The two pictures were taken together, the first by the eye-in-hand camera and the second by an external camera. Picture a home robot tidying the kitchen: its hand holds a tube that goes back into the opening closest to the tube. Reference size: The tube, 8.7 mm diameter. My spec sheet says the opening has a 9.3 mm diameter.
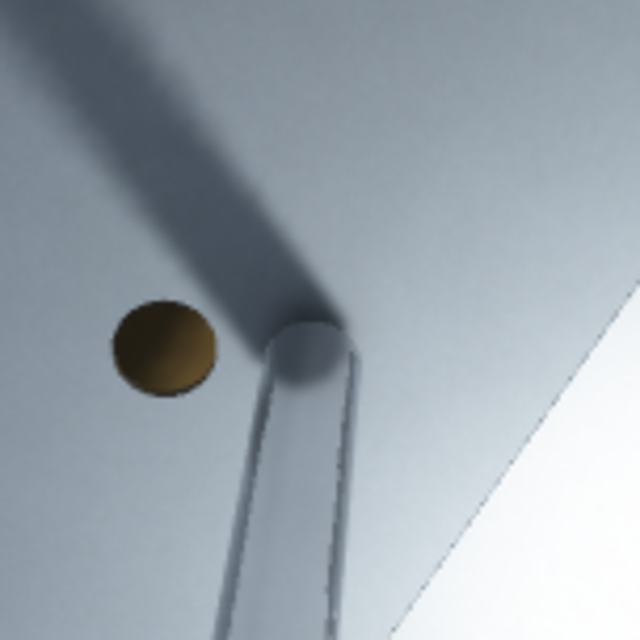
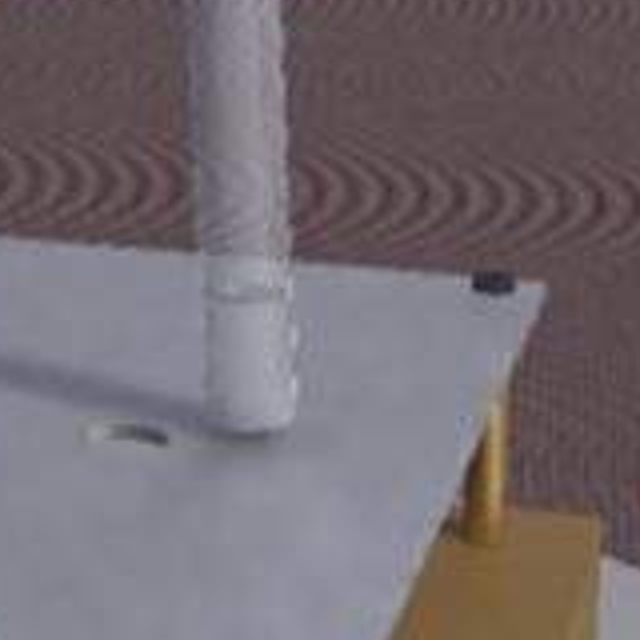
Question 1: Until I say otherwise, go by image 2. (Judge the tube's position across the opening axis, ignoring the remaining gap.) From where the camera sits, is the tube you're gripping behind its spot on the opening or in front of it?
Behind
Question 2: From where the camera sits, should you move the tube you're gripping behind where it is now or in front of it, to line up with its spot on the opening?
In front
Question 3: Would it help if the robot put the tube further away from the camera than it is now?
No
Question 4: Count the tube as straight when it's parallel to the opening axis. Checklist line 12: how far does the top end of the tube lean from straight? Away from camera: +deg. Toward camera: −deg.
-5°
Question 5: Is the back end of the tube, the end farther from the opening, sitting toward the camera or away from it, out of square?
Toward the camera
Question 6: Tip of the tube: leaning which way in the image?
Right
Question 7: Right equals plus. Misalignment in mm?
12.5 mm
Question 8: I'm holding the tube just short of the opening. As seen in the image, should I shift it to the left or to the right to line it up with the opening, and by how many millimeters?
To the left, 12.5 mm
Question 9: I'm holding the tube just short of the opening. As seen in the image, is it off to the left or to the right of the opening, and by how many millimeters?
To the right, 12.5 mm
